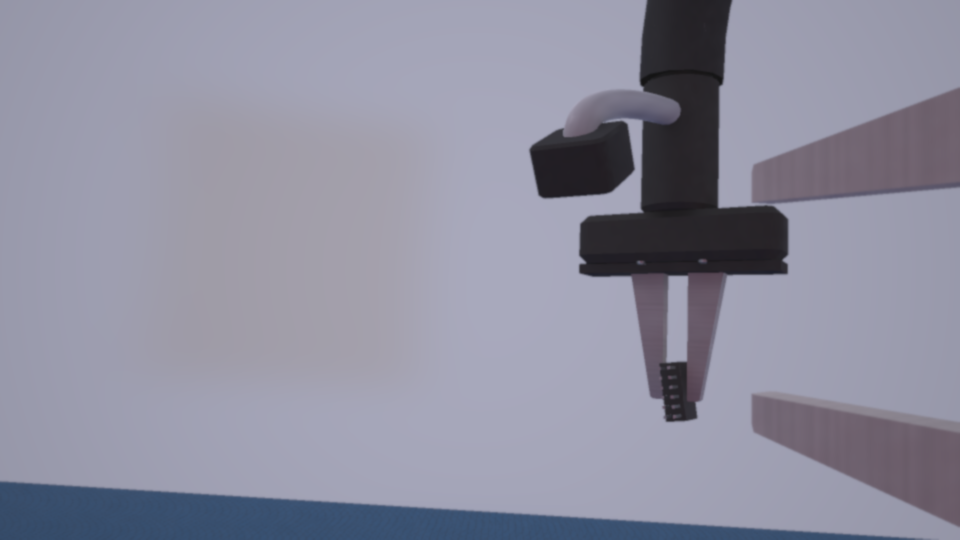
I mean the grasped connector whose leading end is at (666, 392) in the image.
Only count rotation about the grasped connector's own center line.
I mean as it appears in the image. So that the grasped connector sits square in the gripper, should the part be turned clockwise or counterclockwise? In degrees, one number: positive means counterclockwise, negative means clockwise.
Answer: -8
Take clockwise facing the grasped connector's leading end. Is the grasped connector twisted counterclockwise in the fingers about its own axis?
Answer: Yes
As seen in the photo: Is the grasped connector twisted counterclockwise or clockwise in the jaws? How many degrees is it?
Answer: 8° counterclockwise
